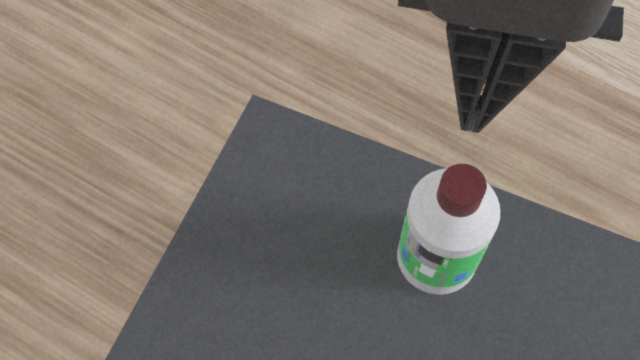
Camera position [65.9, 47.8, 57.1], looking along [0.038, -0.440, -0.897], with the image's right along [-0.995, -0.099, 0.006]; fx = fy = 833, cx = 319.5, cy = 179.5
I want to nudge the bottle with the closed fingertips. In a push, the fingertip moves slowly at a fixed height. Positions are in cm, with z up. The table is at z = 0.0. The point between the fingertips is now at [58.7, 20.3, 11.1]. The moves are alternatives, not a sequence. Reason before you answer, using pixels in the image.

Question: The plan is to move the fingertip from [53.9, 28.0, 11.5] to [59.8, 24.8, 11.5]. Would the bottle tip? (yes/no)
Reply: Center of mass: [446, 229]
Path: [552, 241] to [452, 183]
The push is 11.5 cm up, and the edge of the base is 2.9 cm past the center of mass.
Tipping takes table friction over about 0.3, and most tables have more.
Answer: yes

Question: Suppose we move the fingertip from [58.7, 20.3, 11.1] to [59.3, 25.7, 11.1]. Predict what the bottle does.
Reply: Center of mass: [446, 229]
Path: [470, 124] to [460, 199]
The push is 11.1 cm up, and the edge of the base is 2.9 cm past the center of mass.
Tipping takes table friction over about 0.3, and most tables have more.
Answer: It starts to tip over.
